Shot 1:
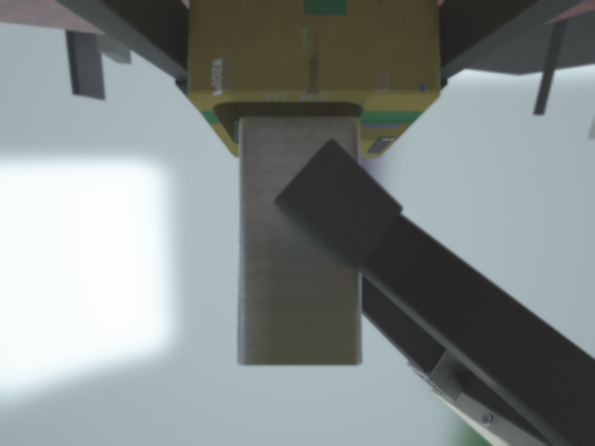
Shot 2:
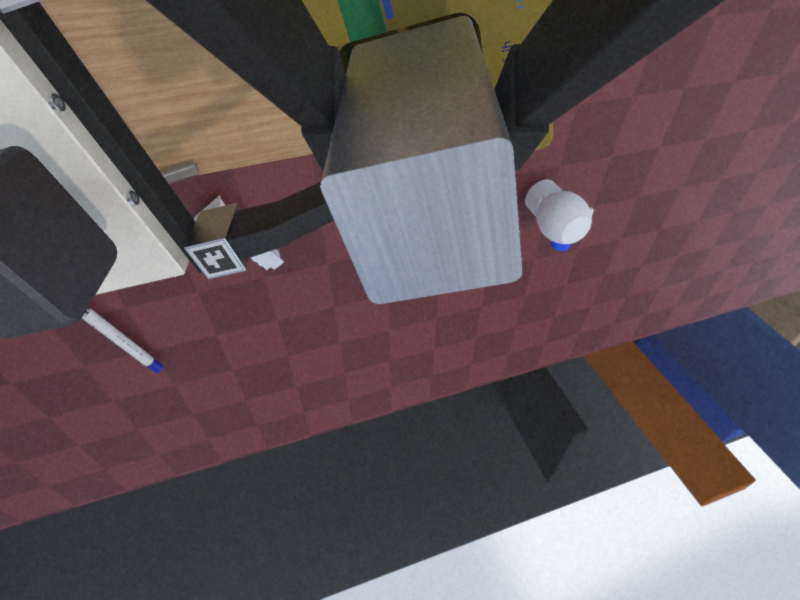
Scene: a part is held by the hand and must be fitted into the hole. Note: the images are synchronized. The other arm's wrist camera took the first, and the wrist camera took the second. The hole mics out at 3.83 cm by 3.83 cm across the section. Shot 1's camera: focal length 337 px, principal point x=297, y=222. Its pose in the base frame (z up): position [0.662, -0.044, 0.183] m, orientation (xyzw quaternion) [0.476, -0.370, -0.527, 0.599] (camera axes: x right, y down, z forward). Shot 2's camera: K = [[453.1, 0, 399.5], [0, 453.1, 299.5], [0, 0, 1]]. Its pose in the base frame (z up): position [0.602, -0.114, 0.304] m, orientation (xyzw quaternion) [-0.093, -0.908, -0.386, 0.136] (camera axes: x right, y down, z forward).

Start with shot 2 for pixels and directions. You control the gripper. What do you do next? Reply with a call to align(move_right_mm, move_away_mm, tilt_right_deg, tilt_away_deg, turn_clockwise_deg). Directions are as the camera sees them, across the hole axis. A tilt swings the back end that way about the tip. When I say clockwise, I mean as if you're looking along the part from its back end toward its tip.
align(-1.2, 3.2, 0, 0, 0)
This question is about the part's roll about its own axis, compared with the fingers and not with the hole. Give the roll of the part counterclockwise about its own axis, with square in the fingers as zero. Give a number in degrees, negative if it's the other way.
13
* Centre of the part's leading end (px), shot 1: x=299, y=135
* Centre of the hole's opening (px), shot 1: x=289, y=128
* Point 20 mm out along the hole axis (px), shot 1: x=289, y=195
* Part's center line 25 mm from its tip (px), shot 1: x=299, y=219
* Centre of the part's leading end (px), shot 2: x=421, y=92
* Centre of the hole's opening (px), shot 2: x=417, y=102
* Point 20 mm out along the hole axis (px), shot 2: x=419, y=136
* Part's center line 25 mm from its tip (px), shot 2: x=424, y=136
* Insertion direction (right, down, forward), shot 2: [0.01, -0.73, 0.69]
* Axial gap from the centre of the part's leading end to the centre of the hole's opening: 2 mm
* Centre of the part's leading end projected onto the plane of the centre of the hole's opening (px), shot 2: x=421, y=90
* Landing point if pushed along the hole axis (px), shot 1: x=299, y=130
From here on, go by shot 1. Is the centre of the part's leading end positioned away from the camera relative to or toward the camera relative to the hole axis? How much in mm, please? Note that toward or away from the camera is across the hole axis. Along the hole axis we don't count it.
2 mm away
